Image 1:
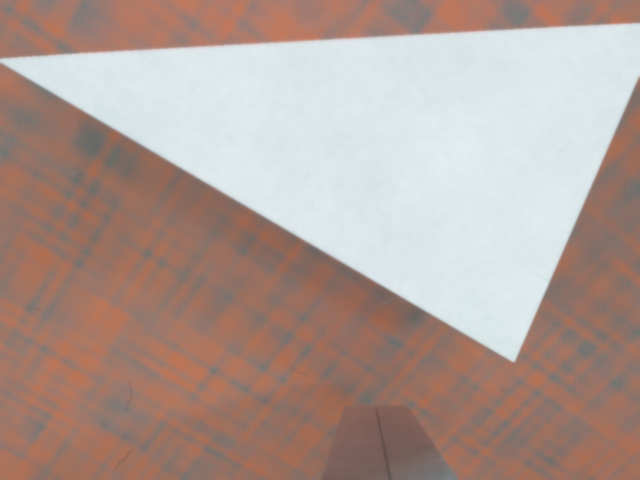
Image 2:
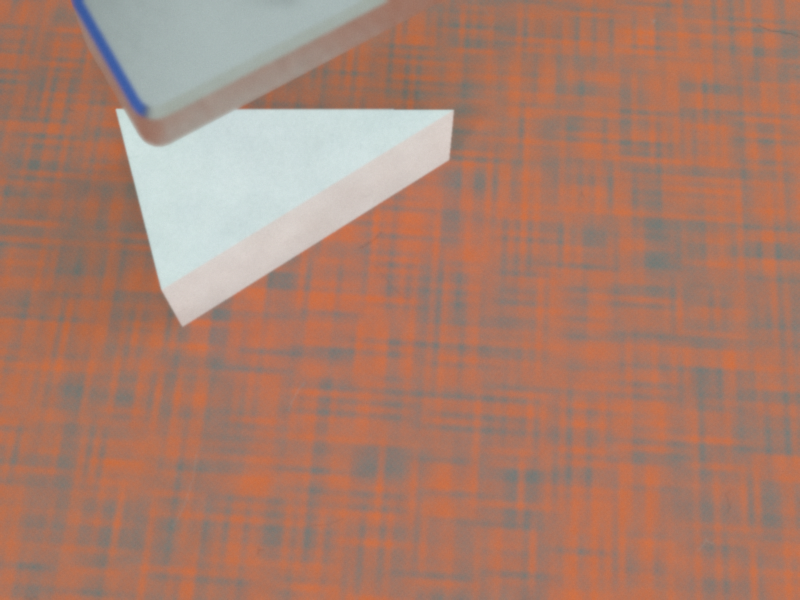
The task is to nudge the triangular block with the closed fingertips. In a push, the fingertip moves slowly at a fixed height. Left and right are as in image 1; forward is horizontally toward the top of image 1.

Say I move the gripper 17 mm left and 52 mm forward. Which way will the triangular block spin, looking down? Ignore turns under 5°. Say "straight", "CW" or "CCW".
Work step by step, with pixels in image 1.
The push goes from (373, 431) to (271, 154).
In image 1, it goes mostly up.
The center of mass is at (386, 145).
The push's line passes left of the center of mass.
Pushing up, left of the center of mass, turns it clockwise.
Answer: CW
